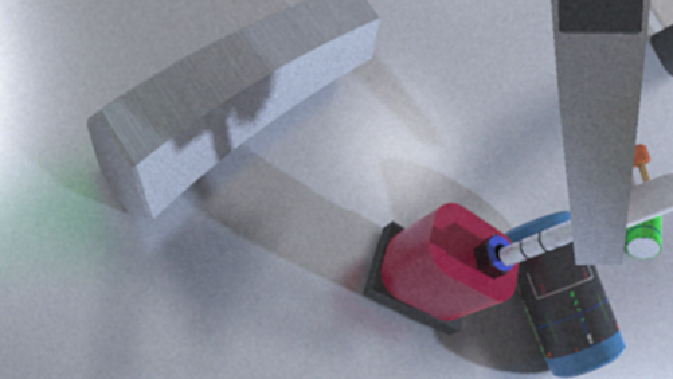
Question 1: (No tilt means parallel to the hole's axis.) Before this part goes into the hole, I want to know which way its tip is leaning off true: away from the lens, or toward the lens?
Toward the lens
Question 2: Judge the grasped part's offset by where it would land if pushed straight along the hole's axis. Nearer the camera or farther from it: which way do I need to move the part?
Farther from it.
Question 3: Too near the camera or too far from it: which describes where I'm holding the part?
Too near the camera.
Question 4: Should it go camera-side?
No.
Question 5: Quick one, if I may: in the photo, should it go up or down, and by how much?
Up, 1.7 mm
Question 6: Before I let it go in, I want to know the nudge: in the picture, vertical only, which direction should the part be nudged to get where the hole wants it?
Up
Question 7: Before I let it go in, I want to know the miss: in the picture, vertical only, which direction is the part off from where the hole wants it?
Down
